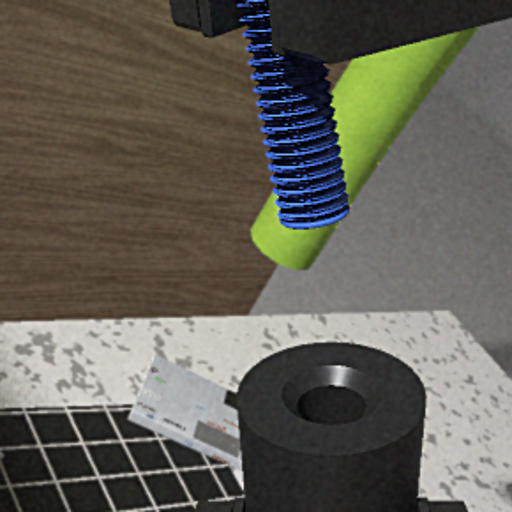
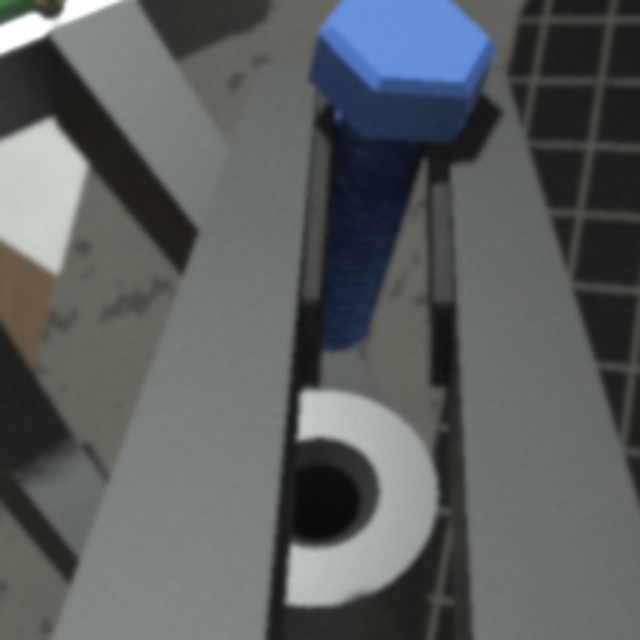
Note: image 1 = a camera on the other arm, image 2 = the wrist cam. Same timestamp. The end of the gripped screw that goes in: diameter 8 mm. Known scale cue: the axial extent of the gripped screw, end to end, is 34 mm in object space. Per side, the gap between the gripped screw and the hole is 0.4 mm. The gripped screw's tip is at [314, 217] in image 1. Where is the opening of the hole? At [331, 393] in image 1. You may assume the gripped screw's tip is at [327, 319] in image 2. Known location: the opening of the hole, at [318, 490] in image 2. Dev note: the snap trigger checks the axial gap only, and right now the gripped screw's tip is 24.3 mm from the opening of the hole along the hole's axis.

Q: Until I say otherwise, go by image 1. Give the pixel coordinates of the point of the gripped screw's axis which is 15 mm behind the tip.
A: [289, 70]
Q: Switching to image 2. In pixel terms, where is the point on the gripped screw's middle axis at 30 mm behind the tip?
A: [399, 75]
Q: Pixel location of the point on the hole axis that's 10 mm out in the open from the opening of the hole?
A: [317, 431]
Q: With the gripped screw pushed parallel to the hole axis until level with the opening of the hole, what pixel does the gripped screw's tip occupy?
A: [327, 475]
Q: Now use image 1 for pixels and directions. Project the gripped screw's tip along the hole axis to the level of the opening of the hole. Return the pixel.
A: [317, 397]
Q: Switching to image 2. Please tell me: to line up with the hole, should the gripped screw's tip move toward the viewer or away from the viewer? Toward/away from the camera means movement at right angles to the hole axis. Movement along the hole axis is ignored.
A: Toward
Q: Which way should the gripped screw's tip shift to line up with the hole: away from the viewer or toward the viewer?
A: Toward
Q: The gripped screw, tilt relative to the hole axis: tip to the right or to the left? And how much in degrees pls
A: Left, 11 deg
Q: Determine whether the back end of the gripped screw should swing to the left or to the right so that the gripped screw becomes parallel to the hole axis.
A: Left
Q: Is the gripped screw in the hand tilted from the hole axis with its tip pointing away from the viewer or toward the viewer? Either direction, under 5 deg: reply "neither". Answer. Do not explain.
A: neither
